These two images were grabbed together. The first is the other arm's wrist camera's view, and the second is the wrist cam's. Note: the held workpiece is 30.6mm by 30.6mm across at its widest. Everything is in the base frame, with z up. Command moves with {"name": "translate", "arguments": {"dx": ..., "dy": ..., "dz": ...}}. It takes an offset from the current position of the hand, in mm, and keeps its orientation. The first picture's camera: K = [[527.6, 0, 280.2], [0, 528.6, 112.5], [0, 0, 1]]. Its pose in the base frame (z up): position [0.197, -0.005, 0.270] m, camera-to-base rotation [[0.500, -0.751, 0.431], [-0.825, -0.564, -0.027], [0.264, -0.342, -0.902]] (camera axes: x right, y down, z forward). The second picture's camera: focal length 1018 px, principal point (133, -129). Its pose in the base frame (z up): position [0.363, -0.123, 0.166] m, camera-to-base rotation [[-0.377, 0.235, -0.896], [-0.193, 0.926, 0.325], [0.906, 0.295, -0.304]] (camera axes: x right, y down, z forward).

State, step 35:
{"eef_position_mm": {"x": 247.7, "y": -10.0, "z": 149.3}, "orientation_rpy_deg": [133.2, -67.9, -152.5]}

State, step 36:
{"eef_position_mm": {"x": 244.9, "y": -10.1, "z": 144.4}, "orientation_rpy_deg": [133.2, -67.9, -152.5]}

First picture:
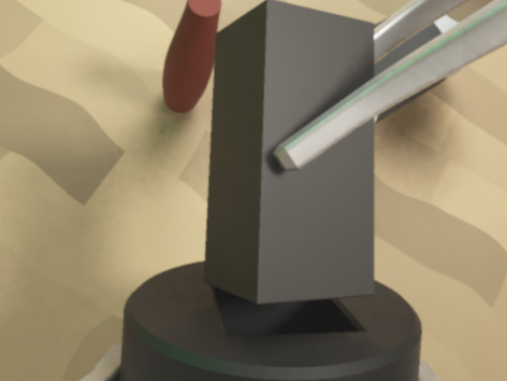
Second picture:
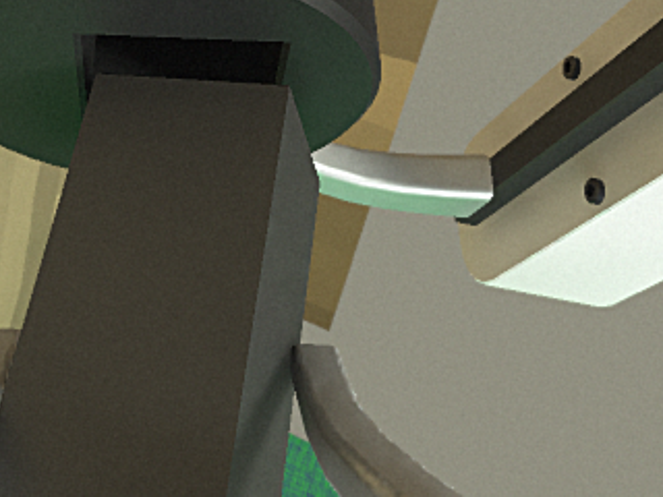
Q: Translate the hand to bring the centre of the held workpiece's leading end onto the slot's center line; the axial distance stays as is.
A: {"name": "translate", "arguments": {"dx": 2.2, "dy": 0.5, "dz": -5.1}}

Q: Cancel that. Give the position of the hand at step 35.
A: {"x": 247.7, "y": -10.0, "z": 149.3}
